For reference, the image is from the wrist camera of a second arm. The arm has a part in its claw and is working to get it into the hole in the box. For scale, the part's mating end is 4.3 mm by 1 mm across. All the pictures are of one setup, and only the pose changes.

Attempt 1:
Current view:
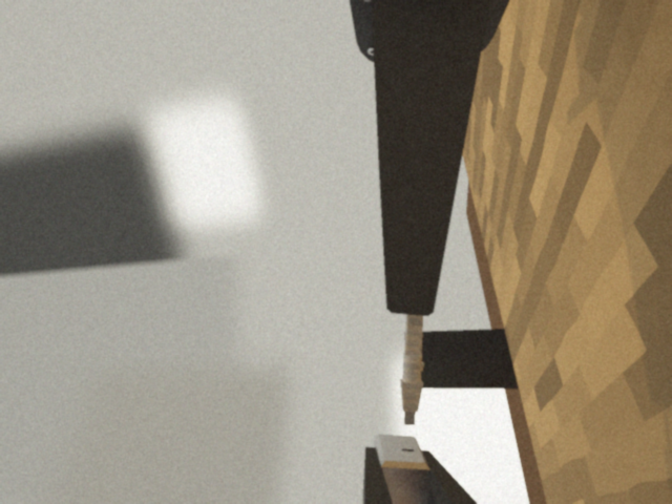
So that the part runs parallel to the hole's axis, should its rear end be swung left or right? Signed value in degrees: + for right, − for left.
0
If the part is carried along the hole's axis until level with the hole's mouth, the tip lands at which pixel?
(407, 450)
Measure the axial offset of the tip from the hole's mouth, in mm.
10.1

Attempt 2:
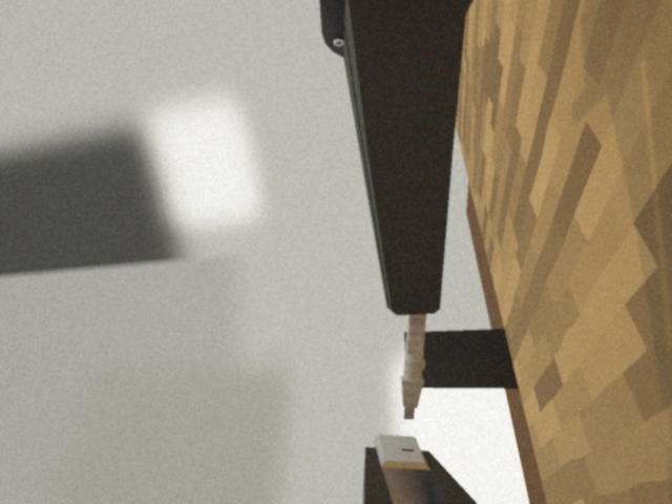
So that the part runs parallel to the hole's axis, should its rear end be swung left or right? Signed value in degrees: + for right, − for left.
-2
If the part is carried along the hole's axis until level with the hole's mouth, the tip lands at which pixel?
(407, 447)
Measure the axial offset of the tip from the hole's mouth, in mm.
11.4

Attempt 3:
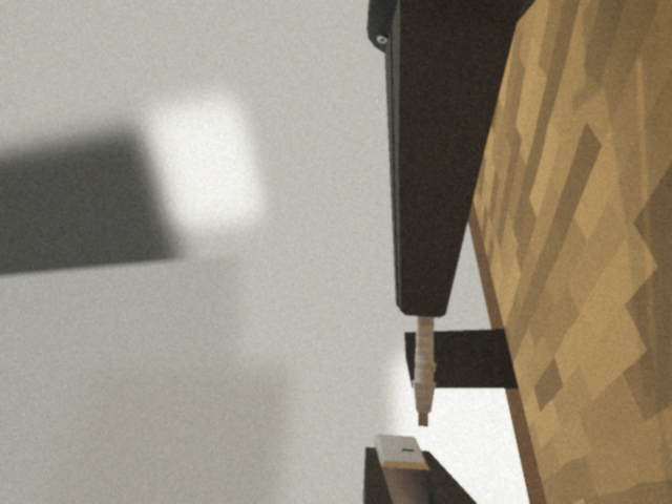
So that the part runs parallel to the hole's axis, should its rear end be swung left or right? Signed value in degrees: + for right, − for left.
2
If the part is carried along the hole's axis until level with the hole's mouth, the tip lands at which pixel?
(421, 450)
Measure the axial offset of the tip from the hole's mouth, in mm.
9.6

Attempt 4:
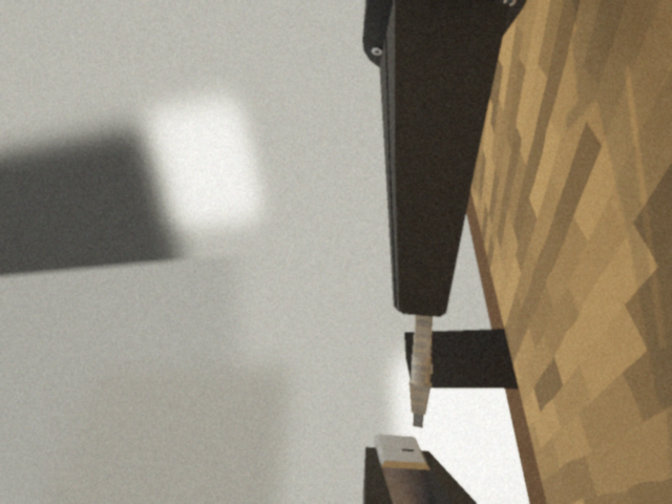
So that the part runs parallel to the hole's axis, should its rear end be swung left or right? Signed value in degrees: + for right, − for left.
0
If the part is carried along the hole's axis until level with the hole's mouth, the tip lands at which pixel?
(416, 453)
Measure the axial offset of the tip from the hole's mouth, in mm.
10.2

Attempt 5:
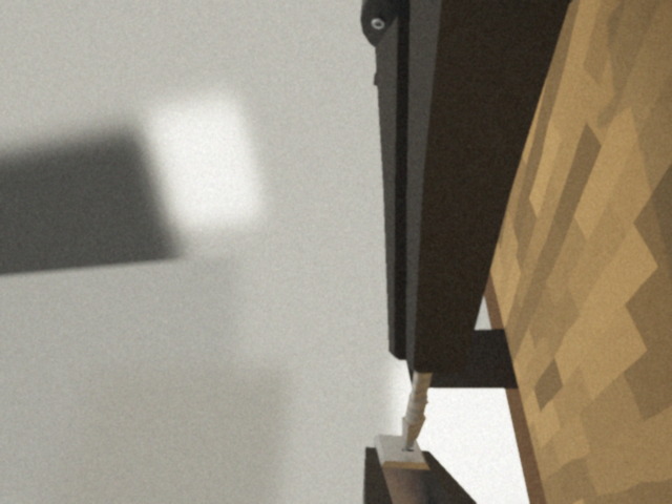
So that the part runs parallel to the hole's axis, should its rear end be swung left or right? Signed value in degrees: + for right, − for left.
-5
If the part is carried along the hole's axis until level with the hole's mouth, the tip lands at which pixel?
(407, 453)
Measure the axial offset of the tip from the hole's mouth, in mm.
2.0

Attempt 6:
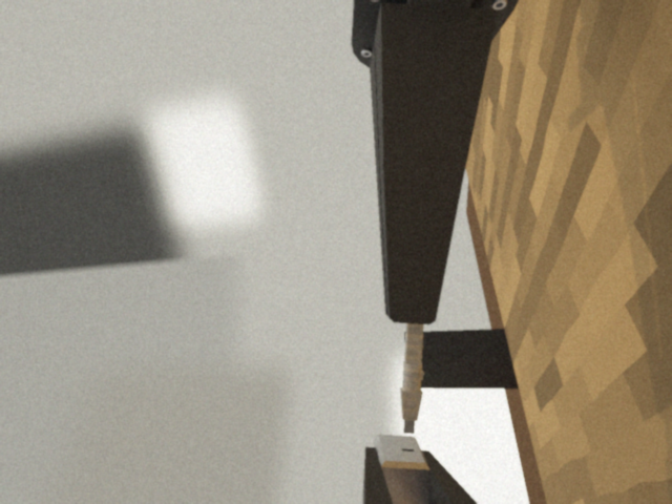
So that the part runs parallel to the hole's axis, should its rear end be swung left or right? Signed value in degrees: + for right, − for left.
0
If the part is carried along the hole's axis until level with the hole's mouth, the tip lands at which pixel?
(407, 450)
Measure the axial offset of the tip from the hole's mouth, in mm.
6.7

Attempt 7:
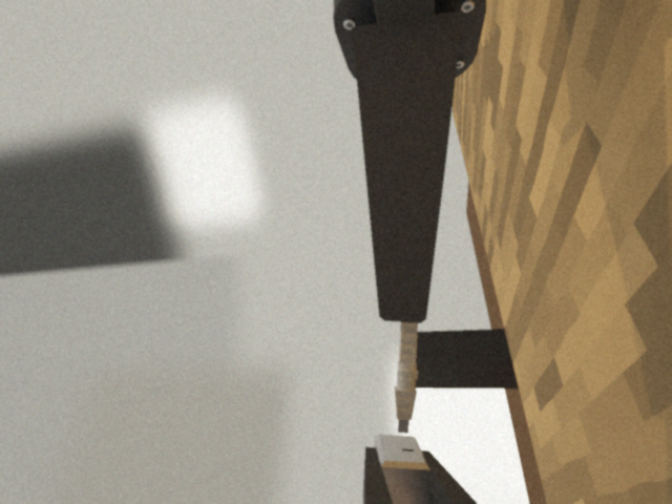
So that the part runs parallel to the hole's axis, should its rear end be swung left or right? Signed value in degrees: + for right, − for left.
0
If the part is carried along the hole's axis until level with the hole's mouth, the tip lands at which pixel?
(402, 449)
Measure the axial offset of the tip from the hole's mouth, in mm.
6.8

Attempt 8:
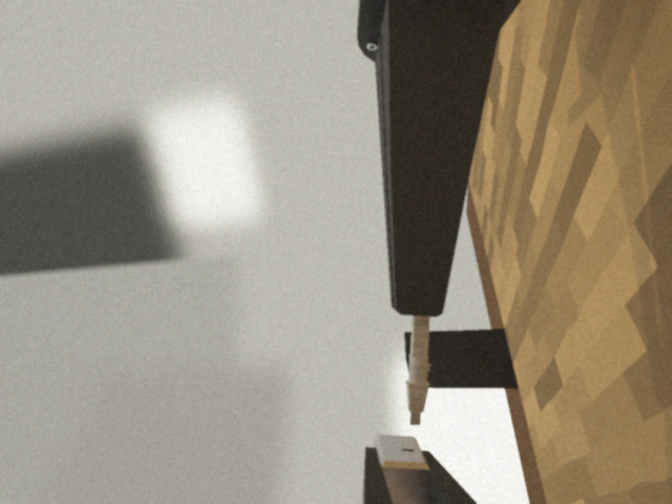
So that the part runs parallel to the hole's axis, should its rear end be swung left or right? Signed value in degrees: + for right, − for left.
0
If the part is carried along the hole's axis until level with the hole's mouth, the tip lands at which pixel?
(413, 450)
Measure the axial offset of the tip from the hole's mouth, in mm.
10.0
